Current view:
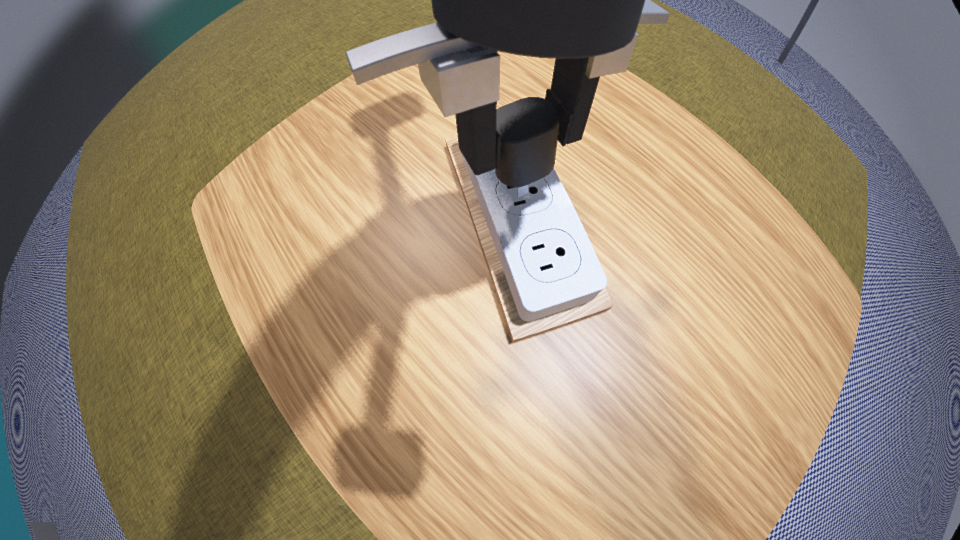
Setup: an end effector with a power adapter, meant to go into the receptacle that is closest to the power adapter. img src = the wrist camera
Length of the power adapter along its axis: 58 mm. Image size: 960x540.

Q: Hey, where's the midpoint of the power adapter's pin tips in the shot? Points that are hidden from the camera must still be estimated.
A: (525, 182)
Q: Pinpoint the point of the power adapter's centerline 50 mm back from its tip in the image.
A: (524, 129)
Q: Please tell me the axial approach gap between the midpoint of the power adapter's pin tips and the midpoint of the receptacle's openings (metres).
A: 0.009 m
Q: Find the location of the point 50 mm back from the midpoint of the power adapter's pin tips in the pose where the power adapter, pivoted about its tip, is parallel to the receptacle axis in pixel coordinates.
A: (533, 121)
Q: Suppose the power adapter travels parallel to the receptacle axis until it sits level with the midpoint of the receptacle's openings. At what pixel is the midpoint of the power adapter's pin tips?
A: (523, 191)
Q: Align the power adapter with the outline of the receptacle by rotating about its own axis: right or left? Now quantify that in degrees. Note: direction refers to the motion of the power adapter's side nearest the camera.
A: Left, 8°
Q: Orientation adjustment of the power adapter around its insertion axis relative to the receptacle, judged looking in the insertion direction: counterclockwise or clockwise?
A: clockwise
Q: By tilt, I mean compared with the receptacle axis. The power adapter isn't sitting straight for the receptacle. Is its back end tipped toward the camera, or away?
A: Toward
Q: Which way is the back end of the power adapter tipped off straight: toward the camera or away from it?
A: The back end is tipped toward the camera.
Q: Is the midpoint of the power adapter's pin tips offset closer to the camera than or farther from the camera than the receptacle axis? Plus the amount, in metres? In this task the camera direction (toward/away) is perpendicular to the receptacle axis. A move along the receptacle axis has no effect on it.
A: Farther, 0.001 m
